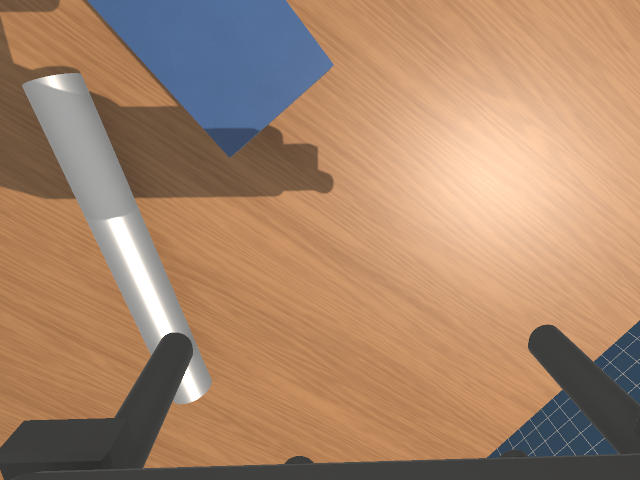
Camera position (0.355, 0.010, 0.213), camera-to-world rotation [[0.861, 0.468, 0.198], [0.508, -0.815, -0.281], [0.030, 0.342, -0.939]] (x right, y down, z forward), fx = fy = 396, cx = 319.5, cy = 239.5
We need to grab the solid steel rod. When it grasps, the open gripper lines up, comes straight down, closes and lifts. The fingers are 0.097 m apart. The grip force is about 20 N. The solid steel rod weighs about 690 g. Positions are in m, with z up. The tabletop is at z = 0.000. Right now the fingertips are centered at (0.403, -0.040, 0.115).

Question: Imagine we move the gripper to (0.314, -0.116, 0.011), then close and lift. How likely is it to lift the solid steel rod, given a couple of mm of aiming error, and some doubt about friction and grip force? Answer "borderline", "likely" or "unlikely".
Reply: borderline
